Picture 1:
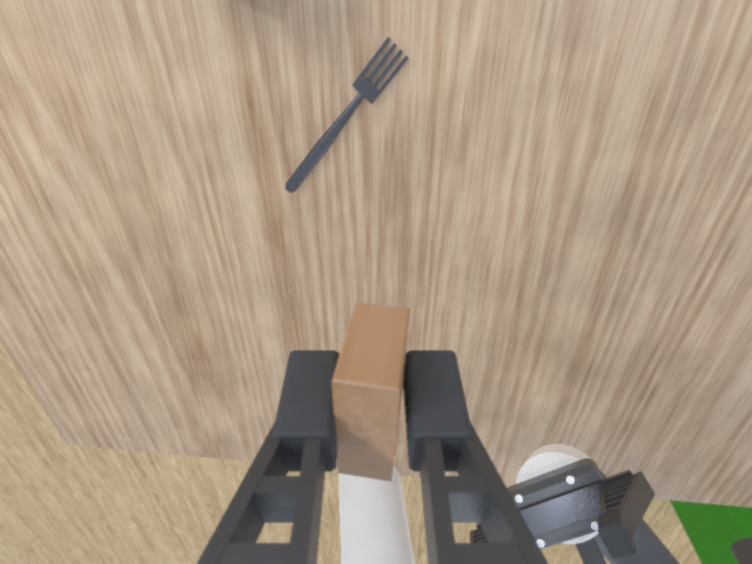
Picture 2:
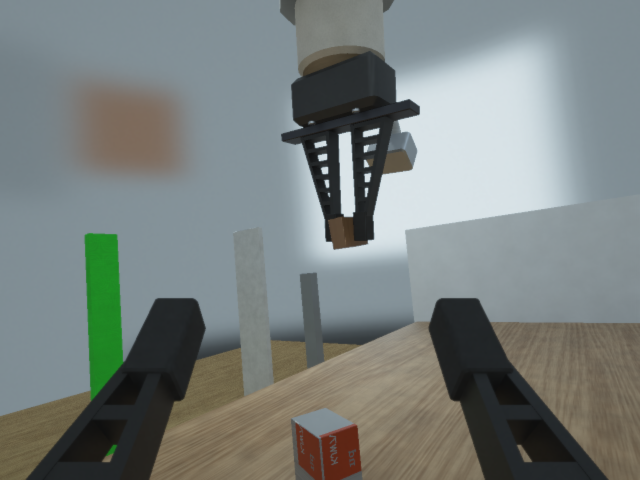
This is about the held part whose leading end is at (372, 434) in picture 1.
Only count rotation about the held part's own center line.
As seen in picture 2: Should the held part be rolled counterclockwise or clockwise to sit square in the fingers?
clockwise

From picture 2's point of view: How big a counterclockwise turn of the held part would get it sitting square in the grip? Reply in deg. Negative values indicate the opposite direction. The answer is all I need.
-8.8

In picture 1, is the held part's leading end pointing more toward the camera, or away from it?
away

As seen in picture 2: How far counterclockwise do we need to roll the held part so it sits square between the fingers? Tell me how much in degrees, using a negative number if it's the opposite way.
-8.8
